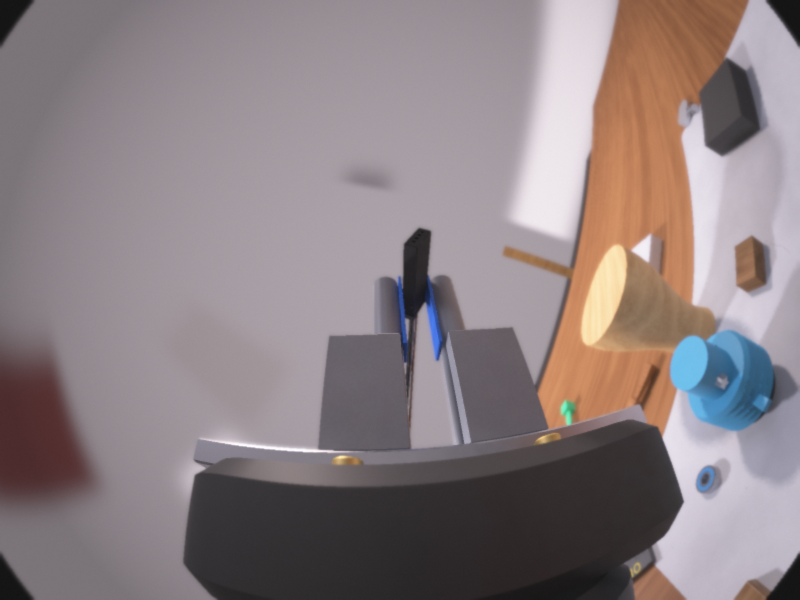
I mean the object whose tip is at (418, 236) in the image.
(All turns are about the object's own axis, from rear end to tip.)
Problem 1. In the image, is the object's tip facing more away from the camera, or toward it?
Toward

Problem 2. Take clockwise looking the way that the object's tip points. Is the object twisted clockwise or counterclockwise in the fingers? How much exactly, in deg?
Counterclockwise, 30.1°

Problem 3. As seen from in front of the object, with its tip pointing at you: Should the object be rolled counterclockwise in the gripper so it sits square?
Yes

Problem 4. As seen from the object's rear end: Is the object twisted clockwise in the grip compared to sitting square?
No
